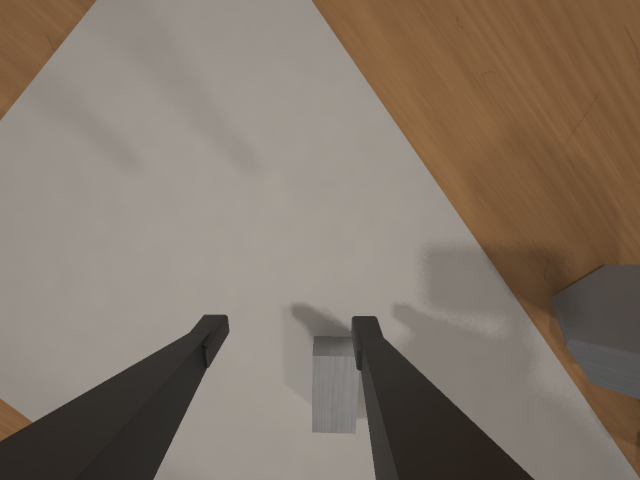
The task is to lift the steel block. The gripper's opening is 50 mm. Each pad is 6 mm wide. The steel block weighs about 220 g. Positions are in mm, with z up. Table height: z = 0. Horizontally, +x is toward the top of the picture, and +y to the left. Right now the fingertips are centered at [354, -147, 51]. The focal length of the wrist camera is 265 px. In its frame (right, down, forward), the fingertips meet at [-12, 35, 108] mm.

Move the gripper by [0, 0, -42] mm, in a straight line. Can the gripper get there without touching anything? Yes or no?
Yes

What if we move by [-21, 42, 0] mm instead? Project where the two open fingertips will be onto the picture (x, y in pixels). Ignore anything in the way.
[137, 365] and [251, 367]

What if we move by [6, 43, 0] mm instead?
[124, 309] and [245, 311]
